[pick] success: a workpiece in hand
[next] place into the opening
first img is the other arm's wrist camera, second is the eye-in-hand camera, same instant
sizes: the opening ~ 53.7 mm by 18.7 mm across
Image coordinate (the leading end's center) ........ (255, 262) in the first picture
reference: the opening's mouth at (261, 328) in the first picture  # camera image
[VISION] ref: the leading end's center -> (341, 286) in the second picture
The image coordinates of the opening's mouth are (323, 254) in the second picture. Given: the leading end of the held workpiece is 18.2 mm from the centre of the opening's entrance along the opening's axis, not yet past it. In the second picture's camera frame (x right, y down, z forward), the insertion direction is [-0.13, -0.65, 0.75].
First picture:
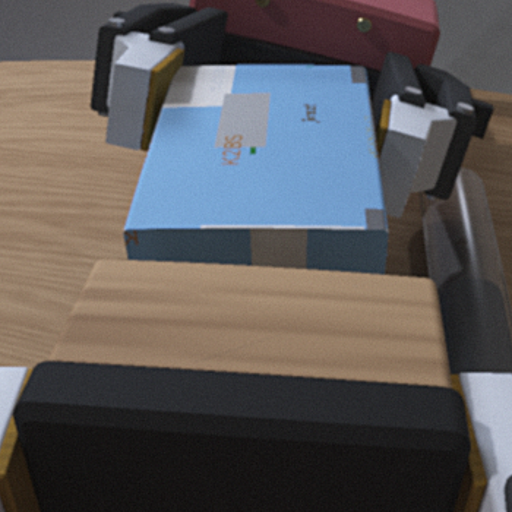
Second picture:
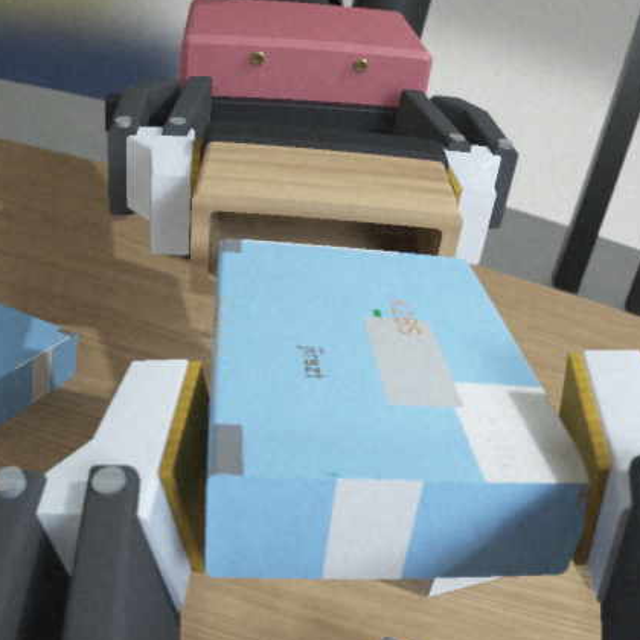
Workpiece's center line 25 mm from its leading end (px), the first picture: (261, 193)
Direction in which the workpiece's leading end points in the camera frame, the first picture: [-0.03, 0.77, -0.64]
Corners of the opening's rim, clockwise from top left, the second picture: (209, 210), (443, 229), (429, 295), (207, 280)
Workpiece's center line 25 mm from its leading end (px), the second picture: (356, 344)
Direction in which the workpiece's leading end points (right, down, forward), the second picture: [-0.20, -0.54, 0.82]
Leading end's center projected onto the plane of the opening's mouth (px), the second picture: (338, 243)
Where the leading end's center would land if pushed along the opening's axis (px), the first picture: (245, 313)
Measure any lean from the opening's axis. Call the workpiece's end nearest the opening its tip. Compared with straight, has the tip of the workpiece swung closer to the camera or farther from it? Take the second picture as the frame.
farther
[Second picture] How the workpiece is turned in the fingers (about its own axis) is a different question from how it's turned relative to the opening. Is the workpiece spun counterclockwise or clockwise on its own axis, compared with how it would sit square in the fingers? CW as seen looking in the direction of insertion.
Clockwise
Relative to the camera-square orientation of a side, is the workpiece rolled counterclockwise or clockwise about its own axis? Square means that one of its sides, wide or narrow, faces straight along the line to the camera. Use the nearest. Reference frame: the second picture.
Clockwise
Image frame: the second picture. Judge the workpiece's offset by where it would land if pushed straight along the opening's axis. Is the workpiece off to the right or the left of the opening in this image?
The right
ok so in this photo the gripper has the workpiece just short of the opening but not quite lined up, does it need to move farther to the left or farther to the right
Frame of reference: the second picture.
farther to the left
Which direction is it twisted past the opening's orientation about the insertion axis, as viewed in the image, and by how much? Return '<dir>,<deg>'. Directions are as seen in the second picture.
clockwise,2
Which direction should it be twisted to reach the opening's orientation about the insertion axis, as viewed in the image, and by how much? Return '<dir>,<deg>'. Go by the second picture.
counterclockwise,2
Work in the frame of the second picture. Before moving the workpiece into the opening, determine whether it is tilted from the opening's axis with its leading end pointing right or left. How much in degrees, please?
Left, 4°
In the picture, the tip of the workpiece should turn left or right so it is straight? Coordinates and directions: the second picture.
right
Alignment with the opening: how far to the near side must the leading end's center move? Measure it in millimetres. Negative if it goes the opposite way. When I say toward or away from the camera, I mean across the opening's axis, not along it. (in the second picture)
-2.6
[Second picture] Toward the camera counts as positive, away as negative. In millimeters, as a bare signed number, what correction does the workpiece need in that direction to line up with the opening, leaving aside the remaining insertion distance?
-2.6
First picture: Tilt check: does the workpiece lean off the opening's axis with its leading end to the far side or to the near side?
Far side
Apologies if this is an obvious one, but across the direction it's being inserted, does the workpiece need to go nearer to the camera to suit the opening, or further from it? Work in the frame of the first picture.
further
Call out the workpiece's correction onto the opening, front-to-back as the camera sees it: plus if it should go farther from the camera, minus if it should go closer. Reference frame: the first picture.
+2.8 mm
